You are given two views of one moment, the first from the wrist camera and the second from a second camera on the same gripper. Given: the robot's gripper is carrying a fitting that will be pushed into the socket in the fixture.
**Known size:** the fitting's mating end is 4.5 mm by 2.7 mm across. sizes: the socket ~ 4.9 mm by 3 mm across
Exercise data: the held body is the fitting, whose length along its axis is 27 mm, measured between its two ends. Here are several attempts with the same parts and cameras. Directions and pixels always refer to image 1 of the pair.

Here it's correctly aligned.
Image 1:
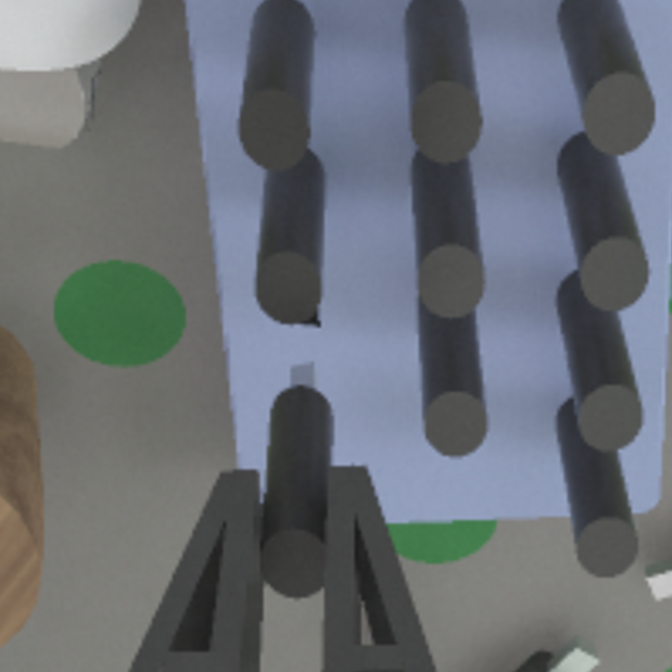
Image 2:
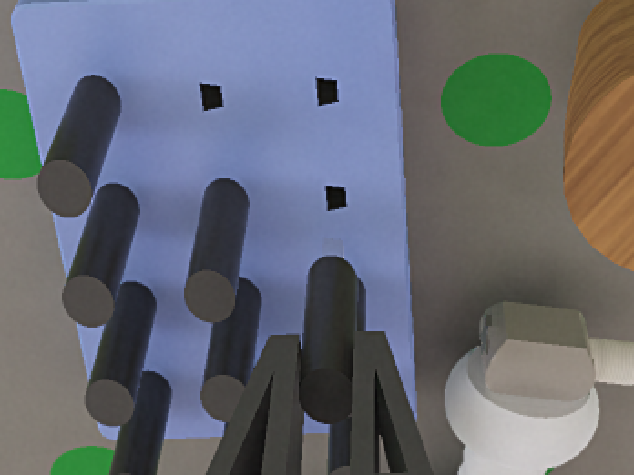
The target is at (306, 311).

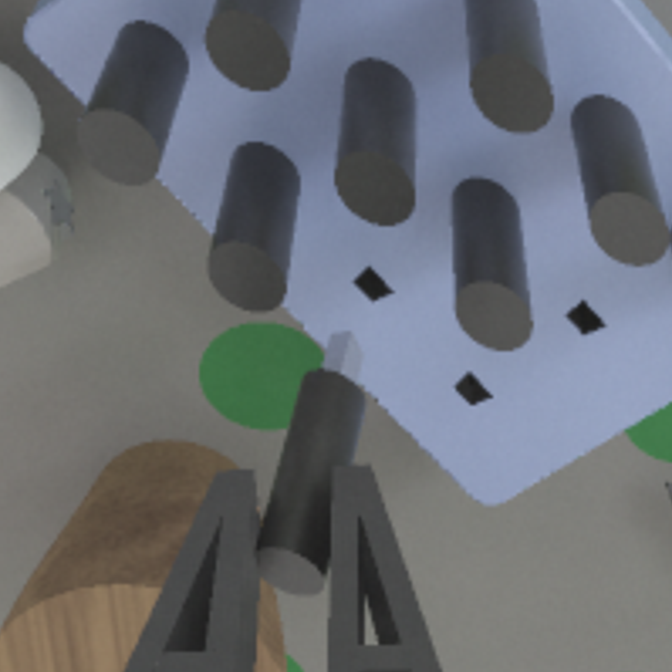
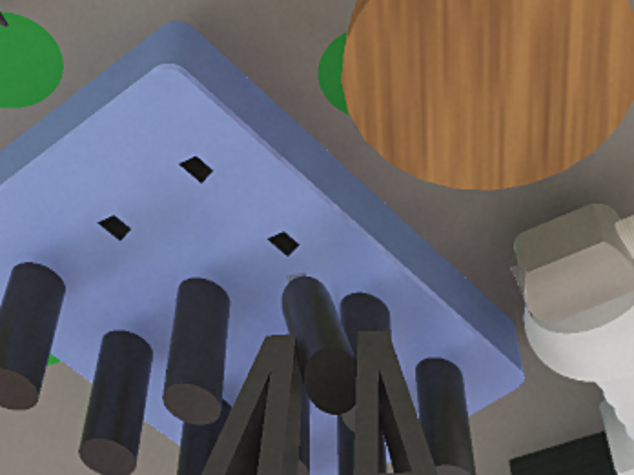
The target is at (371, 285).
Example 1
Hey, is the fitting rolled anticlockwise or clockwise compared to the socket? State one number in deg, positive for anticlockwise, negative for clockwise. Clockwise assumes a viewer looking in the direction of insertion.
-23
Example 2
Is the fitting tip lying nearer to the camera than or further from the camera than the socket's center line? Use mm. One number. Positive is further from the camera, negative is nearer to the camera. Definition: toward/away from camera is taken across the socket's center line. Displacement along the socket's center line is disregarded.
1
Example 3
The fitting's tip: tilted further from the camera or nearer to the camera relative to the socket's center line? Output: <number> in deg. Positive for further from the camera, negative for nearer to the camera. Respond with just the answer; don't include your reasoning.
-19
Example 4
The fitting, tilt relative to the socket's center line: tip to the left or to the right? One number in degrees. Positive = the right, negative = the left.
9

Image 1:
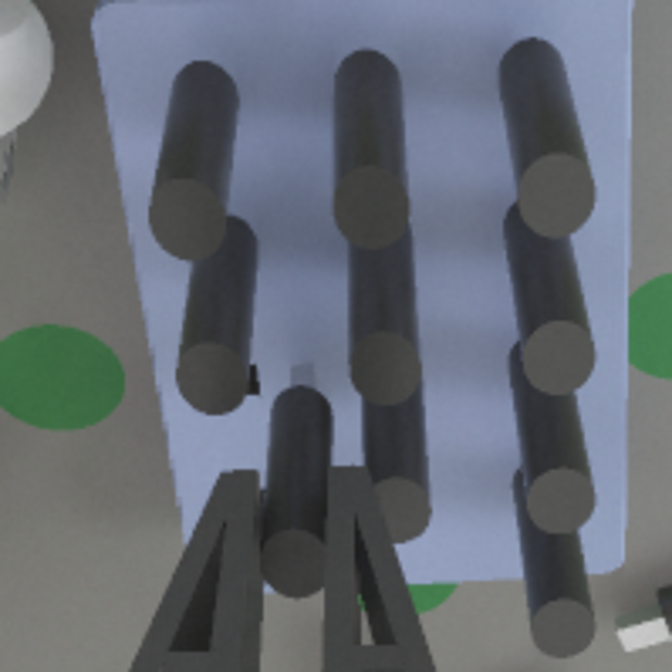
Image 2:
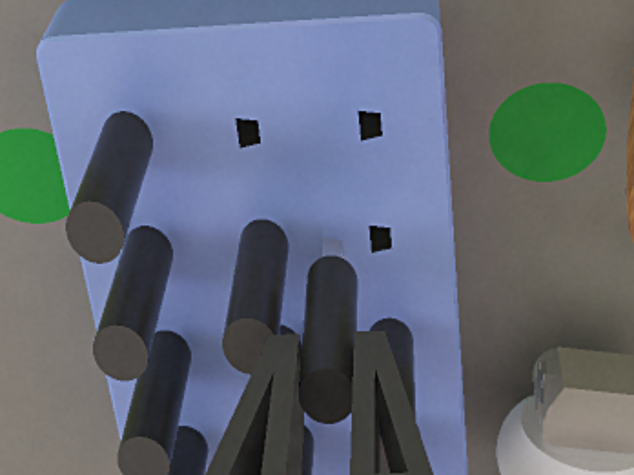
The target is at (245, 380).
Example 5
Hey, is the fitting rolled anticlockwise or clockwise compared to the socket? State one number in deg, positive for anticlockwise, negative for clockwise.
-1
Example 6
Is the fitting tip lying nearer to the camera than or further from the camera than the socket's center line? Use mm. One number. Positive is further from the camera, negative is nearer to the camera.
-2
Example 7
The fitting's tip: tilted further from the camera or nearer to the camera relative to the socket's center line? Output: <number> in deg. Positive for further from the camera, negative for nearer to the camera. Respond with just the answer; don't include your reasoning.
2
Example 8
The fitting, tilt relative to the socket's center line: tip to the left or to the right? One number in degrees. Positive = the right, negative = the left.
0

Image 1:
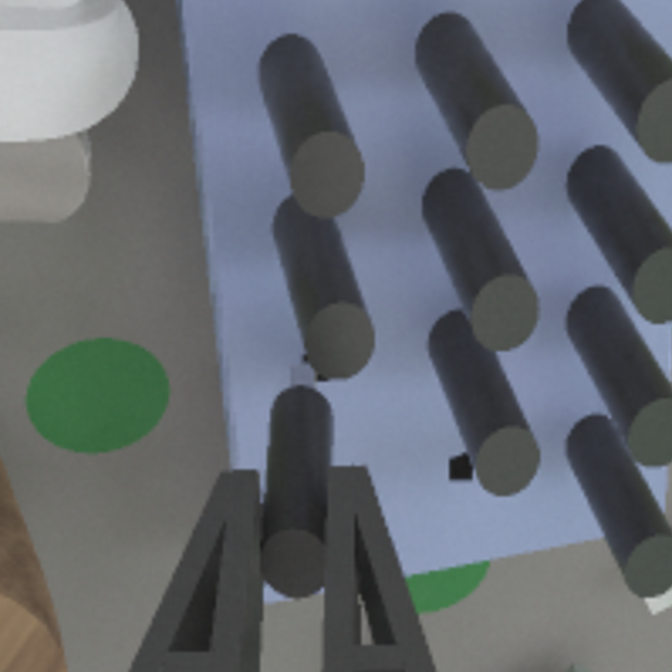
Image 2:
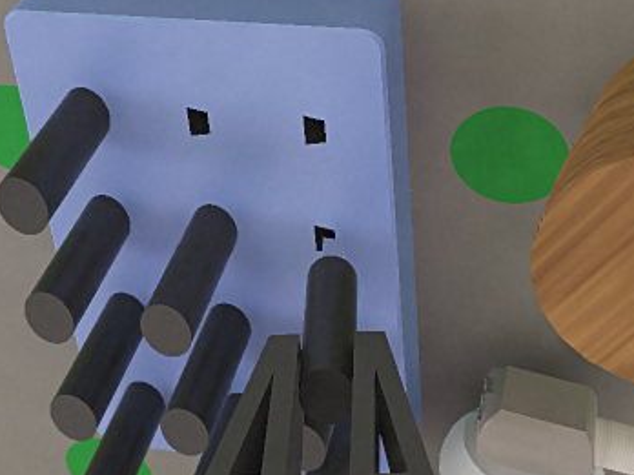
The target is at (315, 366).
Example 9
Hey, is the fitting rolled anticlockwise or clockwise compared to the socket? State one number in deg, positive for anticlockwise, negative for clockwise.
0
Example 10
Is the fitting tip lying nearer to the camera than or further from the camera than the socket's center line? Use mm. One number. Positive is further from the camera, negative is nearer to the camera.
0
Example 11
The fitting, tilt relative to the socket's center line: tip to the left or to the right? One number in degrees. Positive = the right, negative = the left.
12
